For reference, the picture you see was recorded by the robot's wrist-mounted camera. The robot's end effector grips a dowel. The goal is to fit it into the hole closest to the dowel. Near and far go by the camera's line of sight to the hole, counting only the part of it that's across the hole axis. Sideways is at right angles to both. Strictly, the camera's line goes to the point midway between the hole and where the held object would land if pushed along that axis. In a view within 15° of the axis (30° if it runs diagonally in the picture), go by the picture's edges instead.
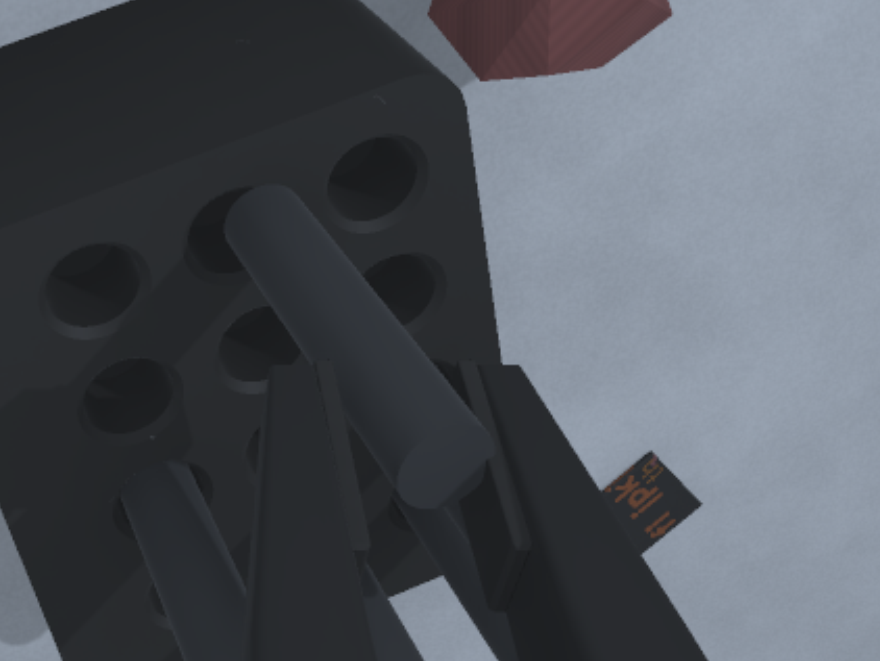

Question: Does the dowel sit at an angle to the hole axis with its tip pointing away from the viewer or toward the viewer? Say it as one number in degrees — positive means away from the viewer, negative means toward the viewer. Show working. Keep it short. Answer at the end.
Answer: Tip at [263, 220]
30 mm back along its center line: [399, 404]
If it were straight, that would be at [391, 400]
The difference has a component of 7.9 px away from the viewer
At about 7.99 px/mm, that's 7.9 / 7.99 = 1.0 mm
Its back end leans asin(1.0 / 30) = 2° that way, so its tip points toward the viewer
=> -2
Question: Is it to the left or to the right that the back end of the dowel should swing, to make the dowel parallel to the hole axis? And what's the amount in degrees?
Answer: Left, 1°
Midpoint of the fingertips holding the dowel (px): [386, 392]
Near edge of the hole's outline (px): [215, 204]
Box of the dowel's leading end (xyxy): [224, 184, 301, 255]
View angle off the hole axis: 40°
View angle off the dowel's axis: 41°
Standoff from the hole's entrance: 0.3 mm
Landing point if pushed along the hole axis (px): [262, 218]
